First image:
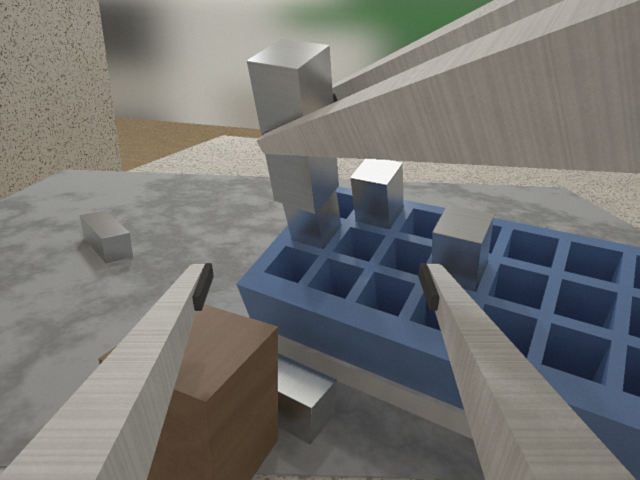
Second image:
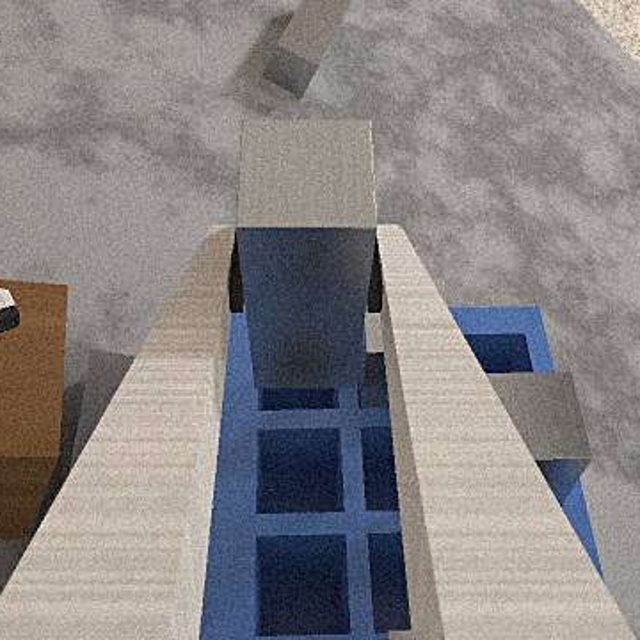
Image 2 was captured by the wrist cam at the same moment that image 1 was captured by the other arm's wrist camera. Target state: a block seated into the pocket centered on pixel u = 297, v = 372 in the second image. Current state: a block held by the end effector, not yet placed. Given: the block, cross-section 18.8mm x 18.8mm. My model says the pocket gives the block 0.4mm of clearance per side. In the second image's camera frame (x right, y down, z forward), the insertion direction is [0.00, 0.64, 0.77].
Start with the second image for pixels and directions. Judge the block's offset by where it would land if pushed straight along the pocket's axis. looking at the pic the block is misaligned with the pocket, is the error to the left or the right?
to the right

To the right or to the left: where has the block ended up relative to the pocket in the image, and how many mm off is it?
To the right, 1.6 mm

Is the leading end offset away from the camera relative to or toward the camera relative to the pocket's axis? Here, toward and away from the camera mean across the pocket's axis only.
toward

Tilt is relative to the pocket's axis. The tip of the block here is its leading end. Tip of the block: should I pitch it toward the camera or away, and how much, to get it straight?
Toward, 4°

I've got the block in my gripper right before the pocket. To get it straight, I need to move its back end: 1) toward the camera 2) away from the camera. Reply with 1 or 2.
2
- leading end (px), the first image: (306, 193)
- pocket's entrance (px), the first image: (291, 263)
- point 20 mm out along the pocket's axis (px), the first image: (283, 232)
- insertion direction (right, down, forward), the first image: [0.15, 0.74, 0.66]
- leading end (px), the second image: (305, 342)
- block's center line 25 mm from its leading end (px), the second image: (305, 278)
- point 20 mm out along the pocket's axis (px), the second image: (297, 331)
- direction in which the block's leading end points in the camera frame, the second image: [0.00, 0.59, 0.81]
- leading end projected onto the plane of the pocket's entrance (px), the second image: (305, 436)
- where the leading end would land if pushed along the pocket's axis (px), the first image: (322, 270)

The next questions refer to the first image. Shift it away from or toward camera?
Away

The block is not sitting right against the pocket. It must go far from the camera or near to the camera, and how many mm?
Far from the camera, by 9.7 mm.

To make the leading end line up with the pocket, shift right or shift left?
left

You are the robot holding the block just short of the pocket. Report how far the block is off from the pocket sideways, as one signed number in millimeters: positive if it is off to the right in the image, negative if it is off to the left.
+13.6 mm
